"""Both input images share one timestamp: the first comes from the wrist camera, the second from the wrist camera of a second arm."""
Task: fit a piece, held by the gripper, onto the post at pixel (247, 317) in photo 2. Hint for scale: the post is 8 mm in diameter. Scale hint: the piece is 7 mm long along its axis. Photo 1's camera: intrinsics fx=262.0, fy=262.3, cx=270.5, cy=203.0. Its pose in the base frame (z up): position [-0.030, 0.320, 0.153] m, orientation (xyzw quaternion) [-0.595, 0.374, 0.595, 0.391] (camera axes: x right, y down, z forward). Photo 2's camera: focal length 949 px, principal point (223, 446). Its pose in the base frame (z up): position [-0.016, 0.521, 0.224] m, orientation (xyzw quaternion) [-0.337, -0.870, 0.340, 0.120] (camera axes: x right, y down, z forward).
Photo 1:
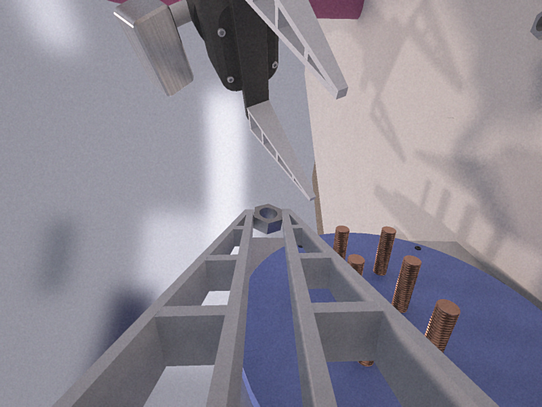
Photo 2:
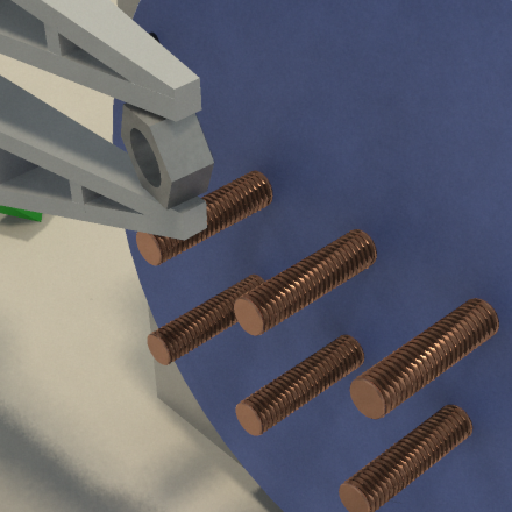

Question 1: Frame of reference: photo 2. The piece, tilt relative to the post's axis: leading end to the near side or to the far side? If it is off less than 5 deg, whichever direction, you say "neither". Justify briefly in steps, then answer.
If it were straight, the piece would be seen about 57° from end-on
It's seen about 69° from end-on
Its back end leans 69 - 57 = 12° to the far side, so its leading end points to the near side
=> near side
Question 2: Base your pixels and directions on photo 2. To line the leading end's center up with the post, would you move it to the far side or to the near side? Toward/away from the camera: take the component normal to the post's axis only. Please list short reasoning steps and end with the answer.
Photo 2: leading end at (188, 138), post at (247, 317)
Photo 1: leading end at (266, 224), post at (356, 258)
Let g be the gap along the axis, d the offset away from photo 2's camera, and s the offset downward in photo 2
s ≈ -28.2 mm
In photo 2 it looks -5.5 mm out along the axis: 0.85 g + 0.52 d + 0.05 s = -5.5
In photo 1 it looks -41.8 mm across the axis (right is positive): 0.9 d + 0.43 s = -41.8
Solving: g = 15.4 mm, d = -33.0 mm
=> far side
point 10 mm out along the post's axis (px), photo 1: (359, 240)
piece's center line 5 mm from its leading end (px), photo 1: (267, 216)
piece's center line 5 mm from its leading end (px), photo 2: (156, 153)
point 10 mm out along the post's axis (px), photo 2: (205, 342)
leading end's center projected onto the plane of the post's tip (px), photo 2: (268, 100)
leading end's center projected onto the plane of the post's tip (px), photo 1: (266, 251)
